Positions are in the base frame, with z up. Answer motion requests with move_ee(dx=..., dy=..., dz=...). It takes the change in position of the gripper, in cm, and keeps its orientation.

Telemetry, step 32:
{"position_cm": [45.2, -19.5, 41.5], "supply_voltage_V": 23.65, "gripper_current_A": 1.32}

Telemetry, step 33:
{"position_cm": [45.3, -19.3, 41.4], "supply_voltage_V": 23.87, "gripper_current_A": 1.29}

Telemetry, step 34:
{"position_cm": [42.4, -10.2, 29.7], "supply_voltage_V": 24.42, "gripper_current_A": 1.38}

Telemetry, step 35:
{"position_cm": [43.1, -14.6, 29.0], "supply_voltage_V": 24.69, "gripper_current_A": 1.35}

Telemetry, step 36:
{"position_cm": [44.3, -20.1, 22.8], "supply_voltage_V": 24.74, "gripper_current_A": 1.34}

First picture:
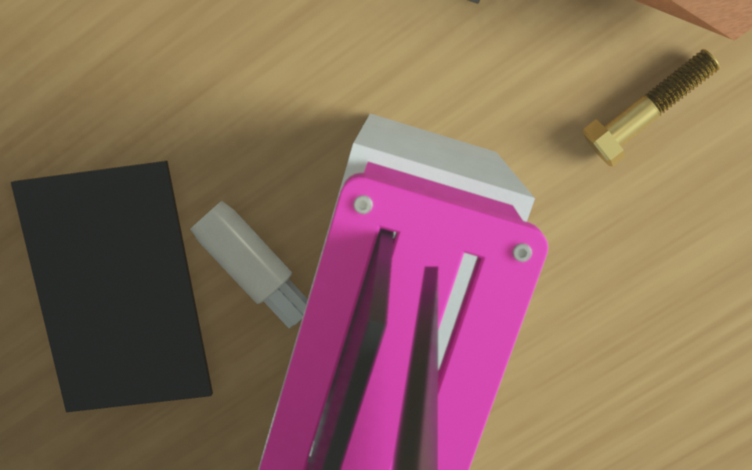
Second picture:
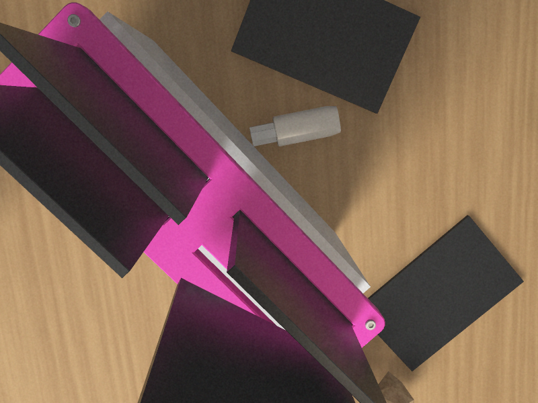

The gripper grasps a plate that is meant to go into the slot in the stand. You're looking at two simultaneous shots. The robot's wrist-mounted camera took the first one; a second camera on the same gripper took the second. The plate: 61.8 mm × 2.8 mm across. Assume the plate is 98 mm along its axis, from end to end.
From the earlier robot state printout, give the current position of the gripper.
[44.3, -20.1, 22.8]
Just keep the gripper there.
move_ee(dx=0.0, dy=0.0, dz=0.0)
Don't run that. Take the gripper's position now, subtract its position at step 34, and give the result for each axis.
[1.9, -9.9, -6.9]
